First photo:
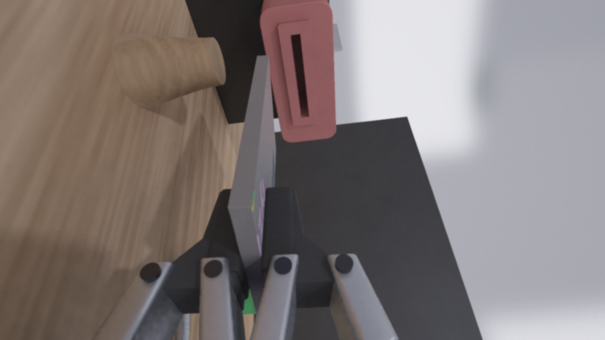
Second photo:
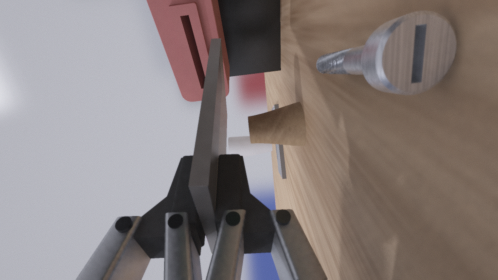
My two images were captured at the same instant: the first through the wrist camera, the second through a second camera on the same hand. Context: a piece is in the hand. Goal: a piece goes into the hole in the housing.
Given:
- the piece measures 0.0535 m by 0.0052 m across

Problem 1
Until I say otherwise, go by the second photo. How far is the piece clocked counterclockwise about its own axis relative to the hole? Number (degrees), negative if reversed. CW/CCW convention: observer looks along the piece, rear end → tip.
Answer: -6

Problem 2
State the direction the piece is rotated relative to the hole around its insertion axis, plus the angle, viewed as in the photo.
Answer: clockwise, 6°

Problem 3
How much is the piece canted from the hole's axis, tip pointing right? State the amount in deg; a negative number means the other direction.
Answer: 0

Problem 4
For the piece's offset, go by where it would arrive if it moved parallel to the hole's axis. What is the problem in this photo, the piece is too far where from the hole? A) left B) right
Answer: B

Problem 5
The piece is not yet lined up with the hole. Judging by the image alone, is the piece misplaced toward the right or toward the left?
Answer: Toward the right

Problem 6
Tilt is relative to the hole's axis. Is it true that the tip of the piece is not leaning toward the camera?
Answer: No

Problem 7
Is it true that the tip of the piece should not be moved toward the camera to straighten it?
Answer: Yes
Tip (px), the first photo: (267, 107)
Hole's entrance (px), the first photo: (300, 80)
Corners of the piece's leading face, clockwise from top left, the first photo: (257, 55), (268, 55), (275, 148), (266, 148)
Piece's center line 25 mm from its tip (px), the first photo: (265, 134)
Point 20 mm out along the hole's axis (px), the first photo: (302, 96)
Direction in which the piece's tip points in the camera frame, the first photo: [-0.05, -0.66, 0.75]
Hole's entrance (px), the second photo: (195, 56)
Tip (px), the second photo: (220, 81)
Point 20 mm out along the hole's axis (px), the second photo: (192, 69)
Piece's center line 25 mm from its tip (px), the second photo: (218, 106)
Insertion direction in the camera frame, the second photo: [-0.05, -0.70, 0.71]
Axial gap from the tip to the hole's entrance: 0.0337 m
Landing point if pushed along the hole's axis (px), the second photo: (222, 57)
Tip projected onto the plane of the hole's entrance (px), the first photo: (269, 78)
